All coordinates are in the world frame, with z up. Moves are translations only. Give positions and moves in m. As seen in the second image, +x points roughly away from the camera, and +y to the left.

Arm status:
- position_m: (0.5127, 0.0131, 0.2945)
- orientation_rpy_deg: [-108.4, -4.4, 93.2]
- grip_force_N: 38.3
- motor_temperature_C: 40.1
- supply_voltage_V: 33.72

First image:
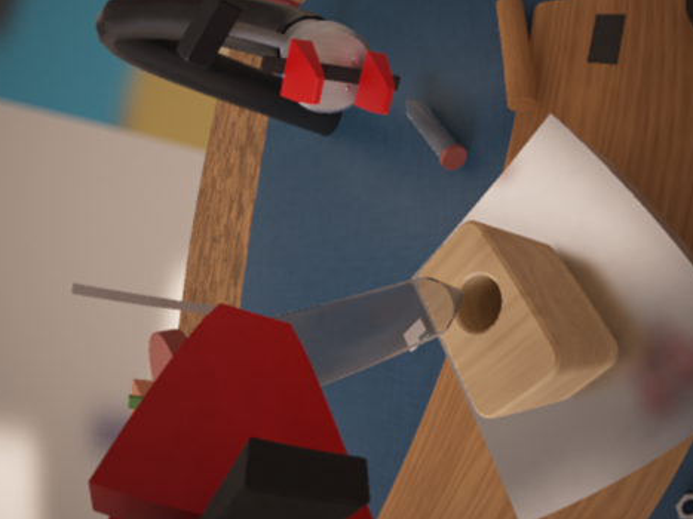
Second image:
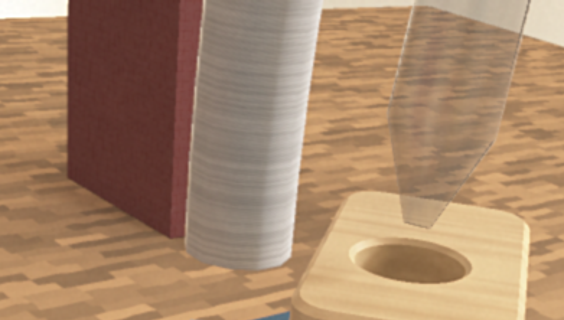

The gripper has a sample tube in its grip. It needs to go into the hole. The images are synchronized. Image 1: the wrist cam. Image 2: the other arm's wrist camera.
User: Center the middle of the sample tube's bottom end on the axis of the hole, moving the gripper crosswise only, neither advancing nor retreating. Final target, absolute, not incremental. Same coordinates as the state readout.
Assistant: (0.5167, 0.0135, 0.2945)
